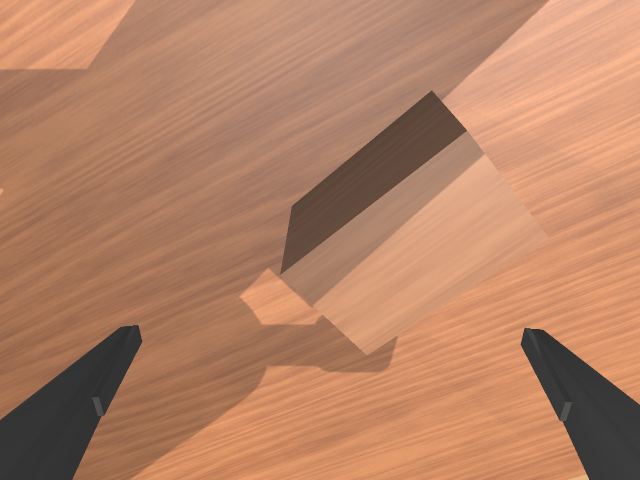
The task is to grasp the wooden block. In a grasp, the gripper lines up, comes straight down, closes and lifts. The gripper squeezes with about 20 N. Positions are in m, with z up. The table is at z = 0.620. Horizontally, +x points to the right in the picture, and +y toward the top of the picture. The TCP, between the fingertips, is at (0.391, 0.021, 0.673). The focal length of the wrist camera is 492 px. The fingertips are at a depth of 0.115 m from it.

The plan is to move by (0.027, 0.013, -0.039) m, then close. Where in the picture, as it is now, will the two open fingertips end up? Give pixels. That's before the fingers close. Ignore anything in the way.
(271, 212) and (578, 213)

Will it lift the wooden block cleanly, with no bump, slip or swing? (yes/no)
yes

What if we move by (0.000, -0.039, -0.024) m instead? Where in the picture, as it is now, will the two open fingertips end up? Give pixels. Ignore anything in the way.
(188, 382) and (471, 384)

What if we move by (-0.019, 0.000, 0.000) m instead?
(63, 331) and (441, 334)

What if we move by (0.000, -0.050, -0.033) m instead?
(199, 387) and (459, 390)

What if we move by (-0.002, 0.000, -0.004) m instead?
(138, 321) and (506, 324)
